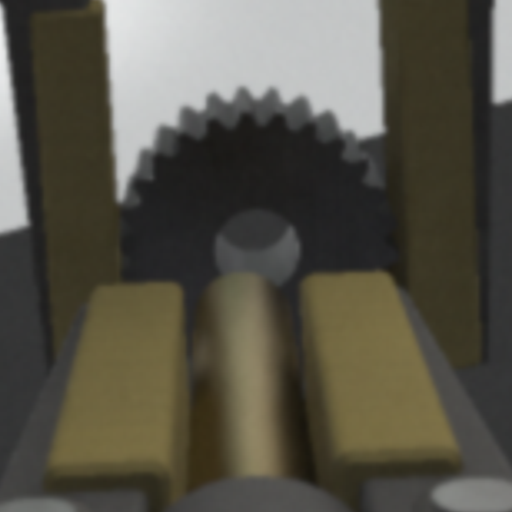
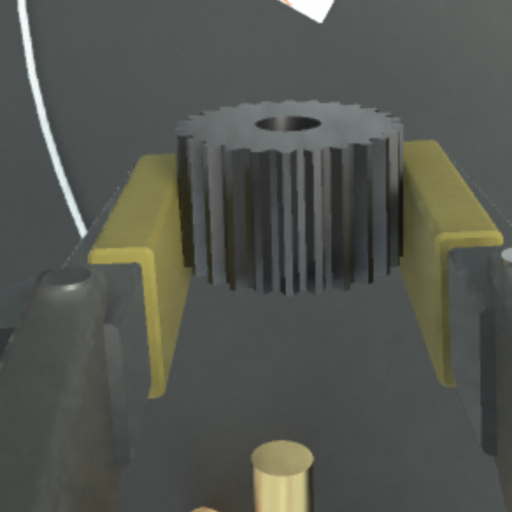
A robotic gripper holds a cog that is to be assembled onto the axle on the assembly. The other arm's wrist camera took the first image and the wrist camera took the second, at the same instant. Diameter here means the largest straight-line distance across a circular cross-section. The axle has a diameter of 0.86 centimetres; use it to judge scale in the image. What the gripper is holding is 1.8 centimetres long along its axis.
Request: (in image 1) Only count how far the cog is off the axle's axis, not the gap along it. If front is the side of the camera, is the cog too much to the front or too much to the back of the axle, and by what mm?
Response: Too much to the back, 1.3 mm.

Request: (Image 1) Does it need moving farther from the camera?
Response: No.
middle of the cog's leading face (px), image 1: (256, 251)
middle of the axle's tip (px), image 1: (243, 319)
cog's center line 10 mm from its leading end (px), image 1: (254, 229)
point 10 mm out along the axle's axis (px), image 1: (241, 289)
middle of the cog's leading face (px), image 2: (291, 251)
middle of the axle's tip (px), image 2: (281, 457)
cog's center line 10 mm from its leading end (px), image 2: (289, 180)
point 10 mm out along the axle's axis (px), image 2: (280, 392)
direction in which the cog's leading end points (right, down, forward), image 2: [0.03, 0.98, 0.18]
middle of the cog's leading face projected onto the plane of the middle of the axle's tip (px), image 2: (295, 452)
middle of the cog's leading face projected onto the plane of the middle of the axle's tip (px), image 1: (264, 332)
